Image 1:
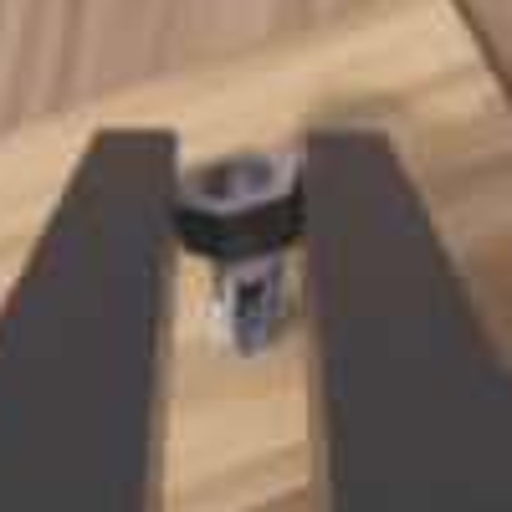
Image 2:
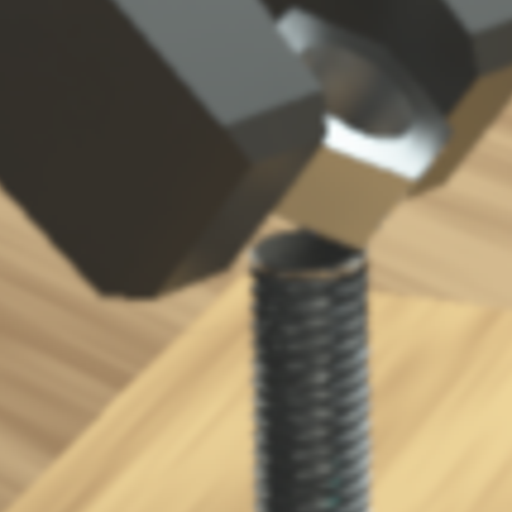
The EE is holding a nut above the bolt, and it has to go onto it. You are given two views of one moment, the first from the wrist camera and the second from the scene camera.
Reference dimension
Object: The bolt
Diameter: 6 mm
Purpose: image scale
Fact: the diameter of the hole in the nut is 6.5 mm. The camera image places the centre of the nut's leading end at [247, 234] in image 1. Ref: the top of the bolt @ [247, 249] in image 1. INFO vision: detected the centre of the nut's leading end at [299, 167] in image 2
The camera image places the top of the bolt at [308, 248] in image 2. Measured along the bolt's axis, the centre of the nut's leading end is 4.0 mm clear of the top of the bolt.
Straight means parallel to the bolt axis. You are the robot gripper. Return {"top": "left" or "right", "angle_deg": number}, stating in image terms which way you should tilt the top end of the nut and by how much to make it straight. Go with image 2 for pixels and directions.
{"top": "left", "angle_deg": 31}

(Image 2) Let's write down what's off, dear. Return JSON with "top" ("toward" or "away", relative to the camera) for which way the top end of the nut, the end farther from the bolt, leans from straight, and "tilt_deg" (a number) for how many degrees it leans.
{"top": "toward", "tilt_deg": 16}

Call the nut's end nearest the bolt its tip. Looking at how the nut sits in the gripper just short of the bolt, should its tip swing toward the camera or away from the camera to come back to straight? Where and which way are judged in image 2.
Its tip should swing 16° toward the camera.

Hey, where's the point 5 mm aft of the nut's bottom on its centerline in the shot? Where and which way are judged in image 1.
[236, 180]

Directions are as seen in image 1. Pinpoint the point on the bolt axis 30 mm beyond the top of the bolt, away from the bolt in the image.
[250, 57]

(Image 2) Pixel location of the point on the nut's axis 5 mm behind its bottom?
[352, 94]

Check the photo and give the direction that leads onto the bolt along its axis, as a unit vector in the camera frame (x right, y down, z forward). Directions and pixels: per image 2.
[0.04, 0.93, 0.37]

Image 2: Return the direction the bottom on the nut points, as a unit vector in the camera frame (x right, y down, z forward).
[-0.46, 0.68, 0.57]

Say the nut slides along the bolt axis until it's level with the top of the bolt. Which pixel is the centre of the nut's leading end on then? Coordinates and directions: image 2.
[300, 244]

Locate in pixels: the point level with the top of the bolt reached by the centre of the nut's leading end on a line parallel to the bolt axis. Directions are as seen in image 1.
[246, 255]
